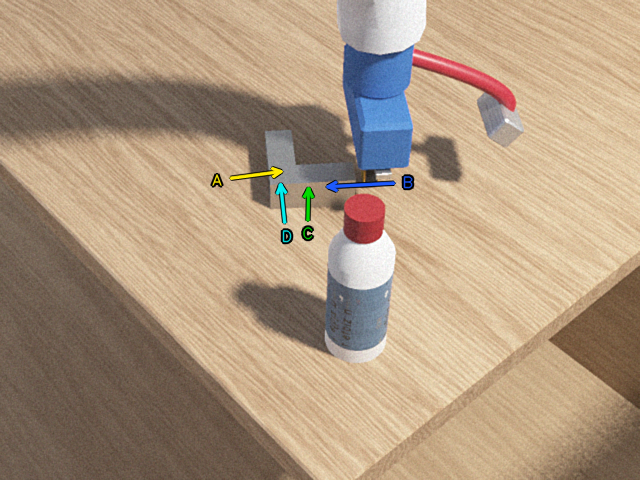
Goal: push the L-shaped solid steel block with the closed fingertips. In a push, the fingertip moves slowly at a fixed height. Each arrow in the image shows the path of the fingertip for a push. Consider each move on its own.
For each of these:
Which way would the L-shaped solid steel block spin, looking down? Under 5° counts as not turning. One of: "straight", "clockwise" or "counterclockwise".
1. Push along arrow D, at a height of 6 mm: clockwise
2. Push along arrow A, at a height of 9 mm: clockwise
